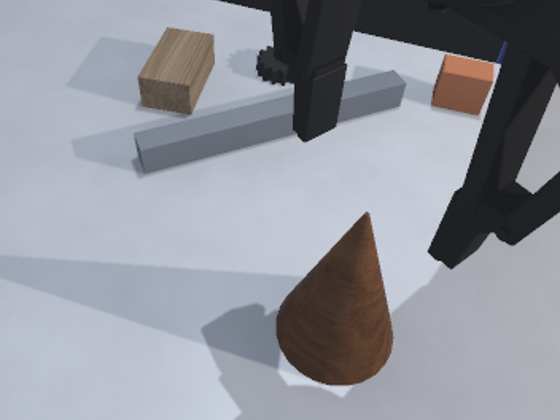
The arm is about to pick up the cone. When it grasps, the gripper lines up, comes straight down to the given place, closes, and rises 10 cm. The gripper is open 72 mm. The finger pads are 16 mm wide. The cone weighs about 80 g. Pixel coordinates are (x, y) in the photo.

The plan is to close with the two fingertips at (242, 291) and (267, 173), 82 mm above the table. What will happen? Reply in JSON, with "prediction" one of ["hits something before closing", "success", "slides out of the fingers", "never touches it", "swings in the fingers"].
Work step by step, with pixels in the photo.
Way in: clear.
Between the pads: nothing. They close 32 mm to the side of it.
Answer: {"prediction": "never touches it"}
